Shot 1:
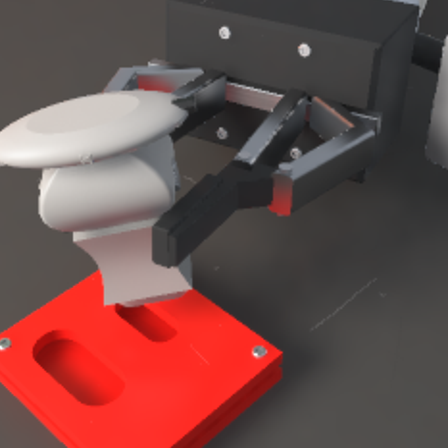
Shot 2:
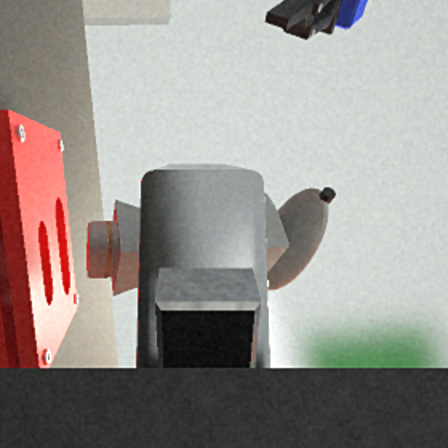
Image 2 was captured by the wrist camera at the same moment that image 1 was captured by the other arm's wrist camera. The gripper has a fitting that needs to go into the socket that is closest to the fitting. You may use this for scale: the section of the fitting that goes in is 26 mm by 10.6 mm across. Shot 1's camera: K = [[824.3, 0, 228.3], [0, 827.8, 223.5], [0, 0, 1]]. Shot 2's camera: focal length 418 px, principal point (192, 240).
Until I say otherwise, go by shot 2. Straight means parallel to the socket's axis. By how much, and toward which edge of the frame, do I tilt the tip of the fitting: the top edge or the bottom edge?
2° toward the bottom edge

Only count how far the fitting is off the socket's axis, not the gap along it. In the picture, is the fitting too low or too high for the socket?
It's too high in the picture.

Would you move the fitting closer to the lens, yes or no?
No

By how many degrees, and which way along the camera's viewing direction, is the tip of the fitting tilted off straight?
11° toward the camera

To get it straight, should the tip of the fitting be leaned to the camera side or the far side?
Lean it 11° to the far side.

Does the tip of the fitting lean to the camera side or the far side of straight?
It leans to the camera side, by 11°.
